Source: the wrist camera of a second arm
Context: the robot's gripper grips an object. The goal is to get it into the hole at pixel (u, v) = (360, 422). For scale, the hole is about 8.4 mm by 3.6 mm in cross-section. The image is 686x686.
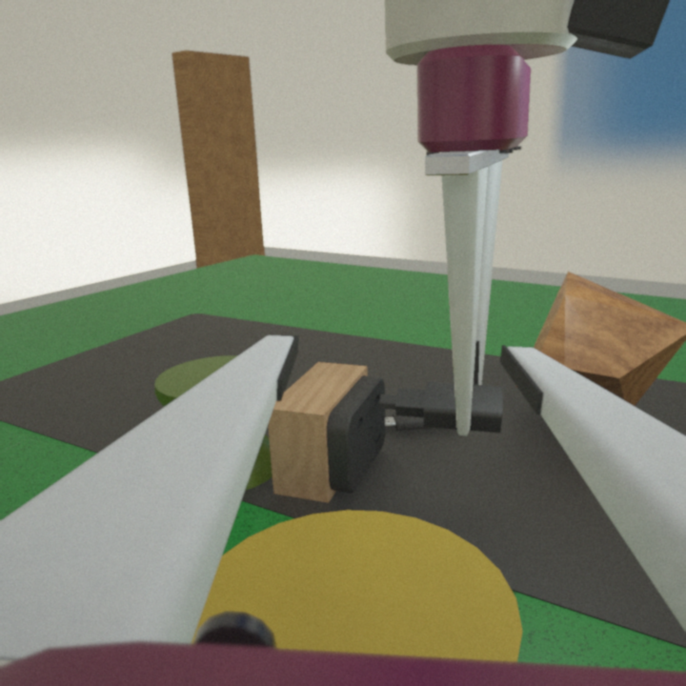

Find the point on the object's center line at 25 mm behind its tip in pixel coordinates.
(437, 404)
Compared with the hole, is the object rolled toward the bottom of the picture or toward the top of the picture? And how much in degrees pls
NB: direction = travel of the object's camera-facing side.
Can't tell exactly from this view: somewhere between 11 deg down and 39 deg down. I'd look again from closer, or from another side.
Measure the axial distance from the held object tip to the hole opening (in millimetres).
6.6 mm
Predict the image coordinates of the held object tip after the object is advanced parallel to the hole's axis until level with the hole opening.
(366, 398)
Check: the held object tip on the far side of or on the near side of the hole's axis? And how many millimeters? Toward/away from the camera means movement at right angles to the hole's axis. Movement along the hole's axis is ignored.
Far side, 5.6 mm
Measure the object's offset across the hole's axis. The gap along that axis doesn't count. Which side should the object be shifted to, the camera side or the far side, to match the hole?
The camera side, 5.6 mm.
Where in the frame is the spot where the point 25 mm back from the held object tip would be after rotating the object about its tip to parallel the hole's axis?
(436, 406)
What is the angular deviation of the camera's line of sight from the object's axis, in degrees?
82 deg
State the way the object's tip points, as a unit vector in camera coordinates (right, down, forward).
[-0.98, -0.06, 0.20]
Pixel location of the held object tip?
(380, 400)
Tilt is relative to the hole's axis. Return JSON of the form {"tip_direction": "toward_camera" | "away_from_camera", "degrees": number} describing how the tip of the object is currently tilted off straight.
{"tip_direction": "toward_camera", "degrees": 8}
